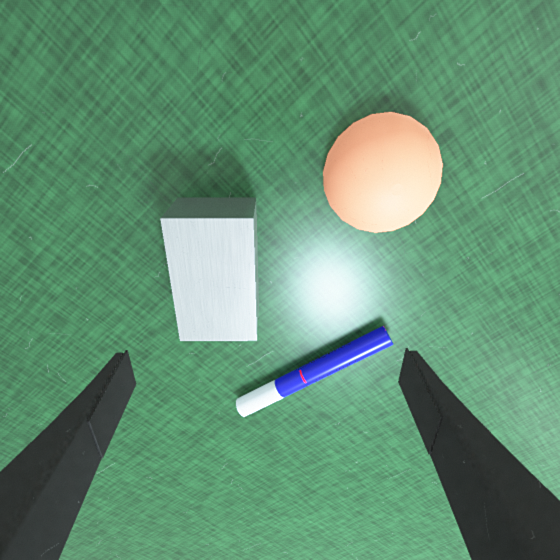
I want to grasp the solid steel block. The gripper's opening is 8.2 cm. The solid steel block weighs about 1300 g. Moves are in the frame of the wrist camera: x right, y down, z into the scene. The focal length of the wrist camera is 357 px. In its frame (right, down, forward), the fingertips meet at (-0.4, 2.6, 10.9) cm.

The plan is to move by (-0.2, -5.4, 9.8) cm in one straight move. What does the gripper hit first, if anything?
The solid steel block
